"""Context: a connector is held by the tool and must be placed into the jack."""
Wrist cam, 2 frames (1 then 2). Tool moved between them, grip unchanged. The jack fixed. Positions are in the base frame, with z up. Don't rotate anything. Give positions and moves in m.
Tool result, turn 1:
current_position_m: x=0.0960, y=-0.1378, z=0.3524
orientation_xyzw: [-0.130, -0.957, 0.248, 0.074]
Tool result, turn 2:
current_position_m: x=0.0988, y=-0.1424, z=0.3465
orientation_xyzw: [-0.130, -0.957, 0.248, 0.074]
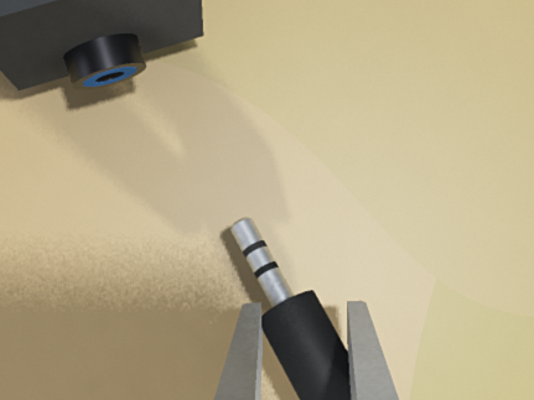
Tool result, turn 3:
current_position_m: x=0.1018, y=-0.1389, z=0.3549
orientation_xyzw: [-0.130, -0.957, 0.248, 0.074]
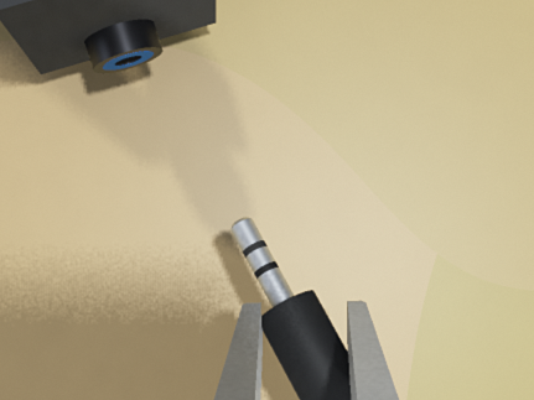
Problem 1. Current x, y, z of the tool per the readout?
x=0.1018, y=-0.1389, z=0.3549
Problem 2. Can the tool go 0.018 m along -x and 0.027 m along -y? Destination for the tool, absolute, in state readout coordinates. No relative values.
x=0.0838, y=-0.1659, z=0.3549
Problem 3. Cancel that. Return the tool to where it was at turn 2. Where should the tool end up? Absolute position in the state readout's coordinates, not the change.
x=0.0988, y=-0.1424, z=0.3465
